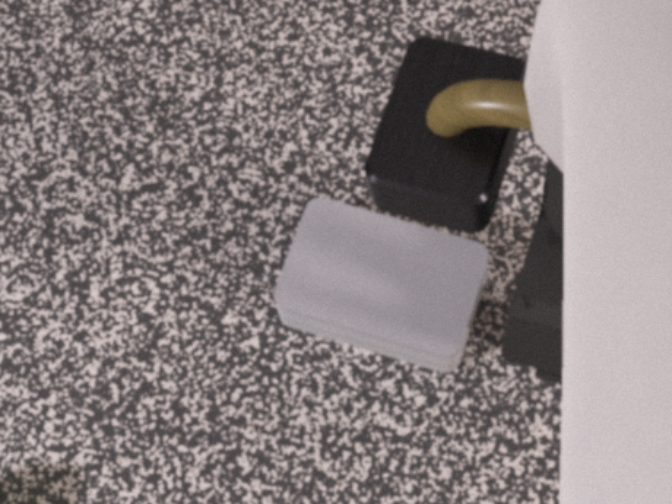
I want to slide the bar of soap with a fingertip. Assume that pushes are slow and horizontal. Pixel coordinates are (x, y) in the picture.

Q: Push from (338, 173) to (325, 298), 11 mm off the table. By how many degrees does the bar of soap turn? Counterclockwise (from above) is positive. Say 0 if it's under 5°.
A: 41
